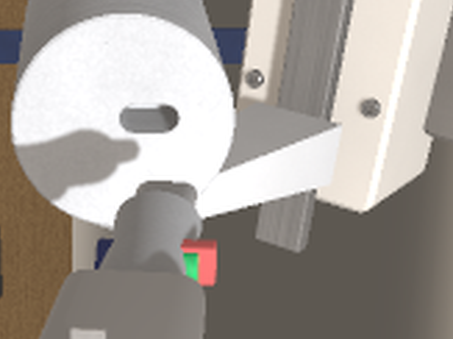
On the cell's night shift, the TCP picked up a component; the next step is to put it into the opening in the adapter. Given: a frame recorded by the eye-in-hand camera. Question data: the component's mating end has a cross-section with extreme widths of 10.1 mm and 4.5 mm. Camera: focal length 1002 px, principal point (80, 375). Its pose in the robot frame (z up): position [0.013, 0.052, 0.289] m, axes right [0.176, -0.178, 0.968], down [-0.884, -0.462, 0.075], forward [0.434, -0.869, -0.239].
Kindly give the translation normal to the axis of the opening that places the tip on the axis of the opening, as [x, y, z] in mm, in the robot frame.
[0.1, 1.0, -1.3]

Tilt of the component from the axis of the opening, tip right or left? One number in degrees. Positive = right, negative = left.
10

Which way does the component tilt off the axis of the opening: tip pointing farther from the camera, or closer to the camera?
farther

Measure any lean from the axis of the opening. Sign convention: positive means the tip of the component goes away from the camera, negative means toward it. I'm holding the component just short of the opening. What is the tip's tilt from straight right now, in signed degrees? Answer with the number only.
6

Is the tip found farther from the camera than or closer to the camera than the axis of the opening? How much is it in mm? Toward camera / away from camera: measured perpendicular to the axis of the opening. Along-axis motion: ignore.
1.0 mm farther

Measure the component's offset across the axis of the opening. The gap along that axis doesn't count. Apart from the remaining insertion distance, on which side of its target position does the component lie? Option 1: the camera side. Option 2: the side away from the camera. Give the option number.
2

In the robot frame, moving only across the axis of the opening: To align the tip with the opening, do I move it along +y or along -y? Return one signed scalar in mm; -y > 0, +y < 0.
-1.0

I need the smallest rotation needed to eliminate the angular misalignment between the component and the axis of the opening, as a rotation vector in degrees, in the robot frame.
[5, 9, 4]
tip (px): (167, 193)
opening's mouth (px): (149, 119)
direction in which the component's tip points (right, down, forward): [0.19, -0.54, 0.82]
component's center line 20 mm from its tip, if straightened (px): (176, 254)
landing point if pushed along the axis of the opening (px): (156, 123)
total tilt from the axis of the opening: 11°
